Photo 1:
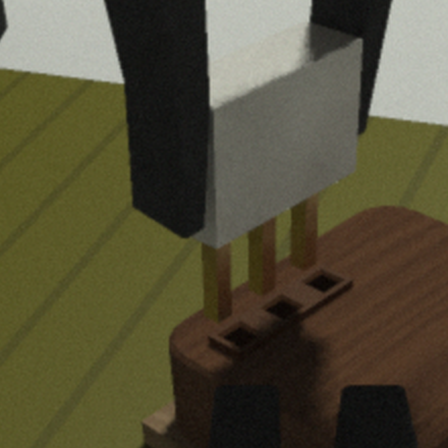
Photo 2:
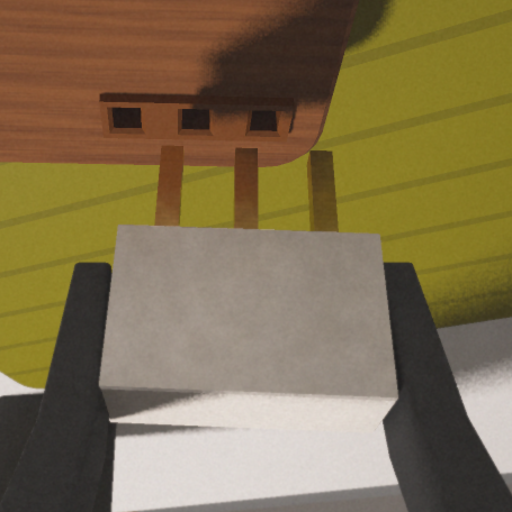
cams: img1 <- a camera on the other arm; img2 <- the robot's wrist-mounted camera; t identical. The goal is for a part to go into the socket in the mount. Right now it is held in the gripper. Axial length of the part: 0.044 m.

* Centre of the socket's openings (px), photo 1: (282, 306)
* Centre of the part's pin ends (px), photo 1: (261, 289)
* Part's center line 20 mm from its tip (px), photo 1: (261, 193)
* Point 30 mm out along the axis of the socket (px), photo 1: (279, 170)
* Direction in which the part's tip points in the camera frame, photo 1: [0.02, 0.77, 0.63]
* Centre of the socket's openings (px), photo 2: (196, 122)
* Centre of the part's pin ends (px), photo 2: (245, 155)
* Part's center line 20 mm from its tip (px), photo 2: (245, 257)
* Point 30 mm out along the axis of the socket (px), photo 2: (196, 269)
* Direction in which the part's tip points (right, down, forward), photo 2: [0.04, -0.87, 0.50]
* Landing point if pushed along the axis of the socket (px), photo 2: (243, 113)
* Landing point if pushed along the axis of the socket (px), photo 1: (263, 329)
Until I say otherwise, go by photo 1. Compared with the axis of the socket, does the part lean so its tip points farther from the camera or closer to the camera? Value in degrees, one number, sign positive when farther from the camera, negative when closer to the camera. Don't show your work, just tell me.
-2
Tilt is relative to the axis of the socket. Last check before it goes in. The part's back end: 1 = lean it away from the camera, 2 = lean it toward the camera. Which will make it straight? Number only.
2
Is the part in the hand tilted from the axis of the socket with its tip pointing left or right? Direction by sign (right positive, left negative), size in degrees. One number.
-2
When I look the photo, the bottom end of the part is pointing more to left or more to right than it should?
left
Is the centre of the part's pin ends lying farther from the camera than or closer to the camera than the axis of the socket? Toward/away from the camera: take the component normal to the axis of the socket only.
Closer
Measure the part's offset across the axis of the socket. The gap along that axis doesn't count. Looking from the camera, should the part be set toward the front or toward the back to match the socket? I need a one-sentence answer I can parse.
It should be set toward the back.
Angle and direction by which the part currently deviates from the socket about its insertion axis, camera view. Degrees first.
2° counterclockwise
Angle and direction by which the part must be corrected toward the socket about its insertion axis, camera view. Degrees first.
2° clockwise
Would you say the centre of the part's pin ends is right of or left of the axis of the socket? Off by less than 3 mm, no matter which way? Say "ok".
Left
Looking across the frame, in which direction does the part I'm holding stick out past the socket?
To the left.
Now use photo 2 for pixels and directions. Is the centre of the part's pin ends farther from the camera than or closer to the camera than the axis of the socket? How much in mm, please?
1.8 mm closer
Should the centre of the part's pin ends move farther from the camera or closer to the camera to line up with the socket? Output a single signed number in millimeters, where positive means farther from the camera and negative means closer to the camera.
+1.8
